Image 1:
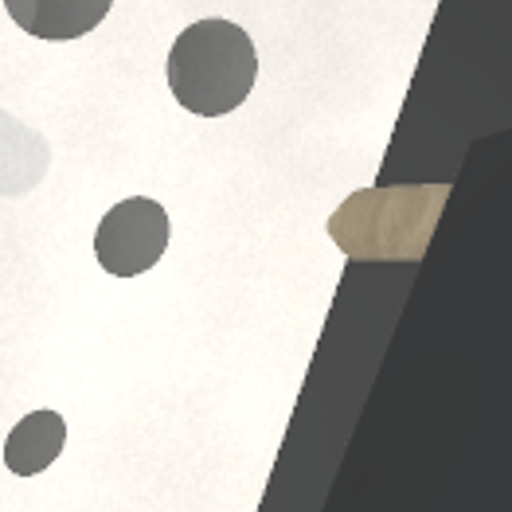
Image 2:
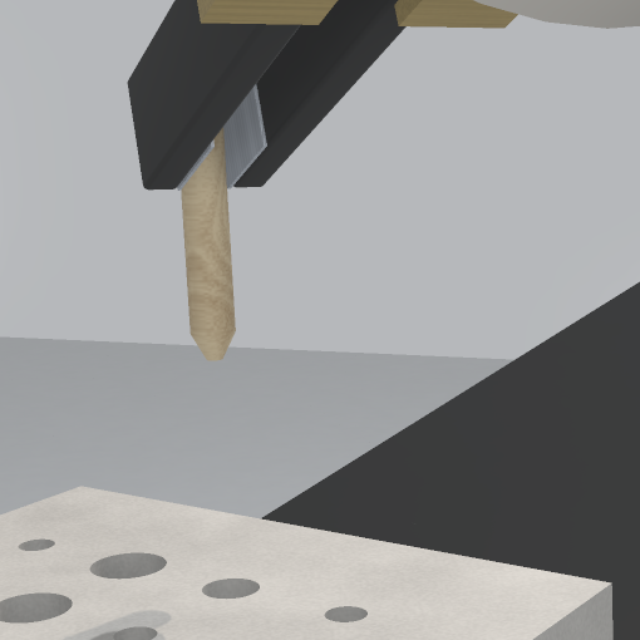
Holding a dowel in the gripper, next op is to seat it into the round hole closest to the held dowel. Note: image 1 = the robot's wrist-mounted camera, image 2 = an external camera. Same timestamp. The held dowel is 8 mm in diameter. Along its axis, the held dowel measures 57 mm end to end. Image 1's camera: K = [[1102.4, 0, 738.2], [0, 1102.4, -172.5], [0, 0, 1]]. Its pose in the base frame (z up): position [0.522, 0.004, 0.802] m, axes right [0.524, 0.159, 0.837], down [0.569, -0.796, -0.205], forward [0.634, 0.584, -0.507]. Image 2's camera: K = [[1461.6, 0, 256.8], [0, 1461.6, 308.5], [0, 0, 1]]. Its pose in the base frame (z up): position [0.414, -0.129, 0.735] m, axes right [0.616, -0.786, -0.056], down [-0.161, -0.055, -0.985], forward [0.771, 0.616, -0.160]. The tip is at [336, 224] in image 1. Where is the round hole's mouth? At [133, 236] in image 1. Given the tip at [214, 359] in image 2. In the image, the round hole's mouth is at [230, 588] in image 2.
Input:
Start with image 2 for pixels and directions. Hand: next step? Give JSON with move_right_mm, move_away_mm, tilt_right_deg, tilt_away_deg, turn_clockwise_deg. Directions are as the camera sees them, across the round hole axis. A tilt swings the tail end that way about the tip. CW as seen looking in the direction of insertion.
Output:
{"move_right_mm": 0.3, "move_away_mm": -0.8, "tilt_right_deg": 0, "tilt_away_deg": 0, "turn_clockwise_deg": 0}
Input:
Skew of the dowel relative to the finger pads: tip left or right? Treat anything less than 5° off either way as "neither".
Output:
neither
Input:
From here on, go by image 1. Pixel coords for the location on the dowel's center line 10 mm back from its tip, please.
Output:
[393, 222]
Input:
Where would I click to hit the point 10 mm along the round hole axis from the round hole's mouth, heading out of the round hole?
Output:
[175, 234]
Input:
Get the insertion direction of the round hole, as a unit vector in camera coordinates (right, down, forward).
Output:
[-0.84, 0.21, 0.51]
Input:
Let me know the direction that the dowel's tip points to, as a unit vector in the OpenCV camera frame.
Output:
[-0.84, 0.21, 0.51]
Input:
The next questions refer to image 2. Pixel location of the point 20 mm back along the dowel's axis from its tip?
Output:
[207, 246]
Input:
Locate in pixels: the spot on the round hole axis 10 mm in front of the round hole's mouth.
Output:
[227, 535]
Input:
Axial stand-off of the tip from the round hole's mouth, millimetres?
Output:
42.2 mm
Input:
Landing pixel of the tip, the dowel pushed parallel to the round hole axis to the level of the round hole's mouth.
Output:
[228, 587]
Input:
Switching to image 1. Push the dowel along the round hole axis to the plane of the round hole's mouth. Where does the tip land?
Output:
[138, 231]
